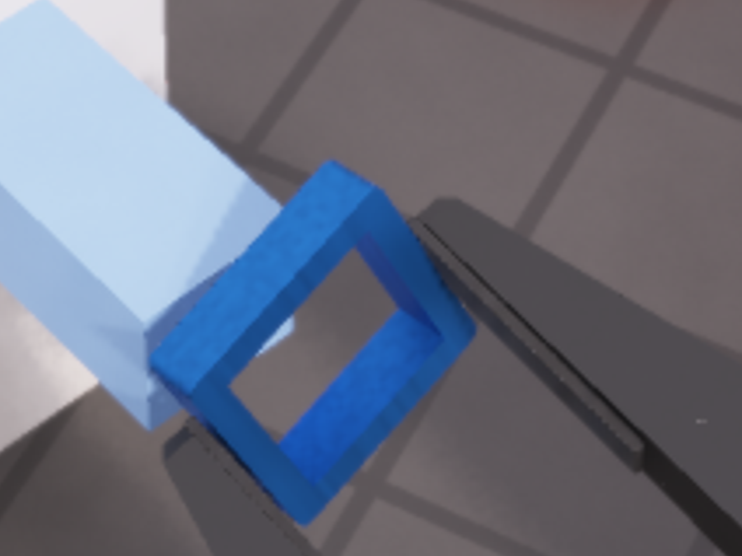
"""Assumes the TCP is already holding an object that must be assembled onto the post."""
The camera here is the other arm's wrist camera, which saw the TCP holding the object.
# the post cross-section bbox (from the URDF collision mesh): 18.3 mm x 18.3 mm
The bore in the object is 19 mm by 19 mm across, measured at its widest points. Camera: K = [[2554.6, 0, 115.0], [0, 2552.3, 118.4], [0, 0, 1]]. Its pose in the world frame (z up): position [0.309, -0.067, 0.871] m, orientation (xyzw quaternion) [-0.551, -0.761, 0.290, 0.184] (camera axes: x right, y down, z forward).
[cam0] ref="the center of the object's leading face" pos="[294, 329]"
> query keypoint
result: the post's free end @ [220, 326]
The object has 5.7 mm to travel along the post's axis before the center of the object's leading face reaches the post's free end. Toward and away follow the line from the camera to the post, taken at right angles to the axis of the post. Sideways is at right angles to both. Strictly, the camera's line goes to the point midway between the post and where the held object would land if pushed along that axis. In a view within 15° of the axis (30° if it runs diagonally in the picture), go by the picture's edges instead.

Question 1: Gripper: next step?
Tilt the object's rear end 6 deg toward the bottom of the picture and 15 deg to the far side, pivoting on its leading end. Twist it 19 deg clockwise, as seen from its rear end. Shift the object 5 mm toward the bottom of the picture. Then push it straight on.
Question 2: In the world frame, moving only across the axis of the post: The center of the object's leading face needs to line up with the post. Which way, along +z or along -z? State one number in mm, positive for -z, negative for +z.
2
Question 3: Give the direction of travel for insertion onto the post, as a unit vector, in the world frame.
[-0.53, -0.85, 0.00]
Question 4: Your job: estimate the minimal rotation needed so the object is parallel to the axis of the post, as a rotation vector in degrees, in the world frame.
[-14, 8, 1]
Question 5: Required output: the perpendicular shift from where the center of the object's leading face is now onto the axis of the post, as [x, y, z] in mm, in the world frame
[3.6, -2.3, -1.7]
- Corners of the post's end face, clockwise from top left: [143, 322], [293, 218], [291, 331], [149, 432]
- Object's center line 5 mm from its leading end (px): [328, 353]
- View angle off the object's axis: 50 deg
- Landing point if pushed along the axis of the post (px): [254, 292]
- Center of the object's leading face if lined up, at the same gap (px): [259, 364]
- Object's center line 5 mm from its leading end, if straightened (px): [330, 362]
